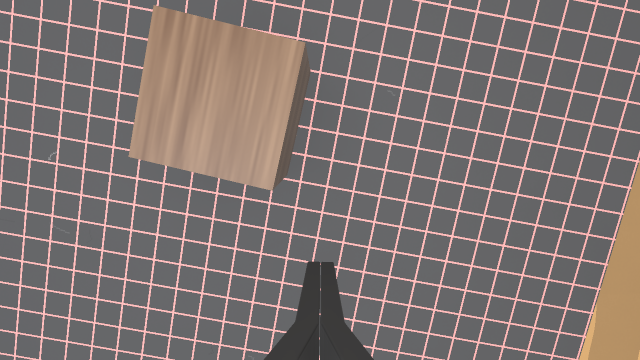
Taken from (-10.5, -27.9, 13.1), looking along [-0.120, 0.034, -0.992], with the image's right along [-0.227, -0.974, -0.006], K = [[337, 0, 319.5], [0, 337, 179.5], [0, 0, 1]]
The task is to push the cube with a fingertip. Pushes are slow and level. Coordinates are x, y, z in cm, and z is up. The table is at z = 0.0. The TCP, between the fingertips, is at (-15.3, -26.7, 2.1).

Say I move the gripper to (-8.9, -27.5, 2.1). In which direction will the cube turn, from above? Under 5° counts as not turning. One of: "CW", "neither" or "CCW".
CCW

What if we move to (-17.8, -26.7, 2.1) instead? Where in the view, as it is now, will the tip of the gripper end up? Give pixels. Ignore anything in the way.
(336, 349)
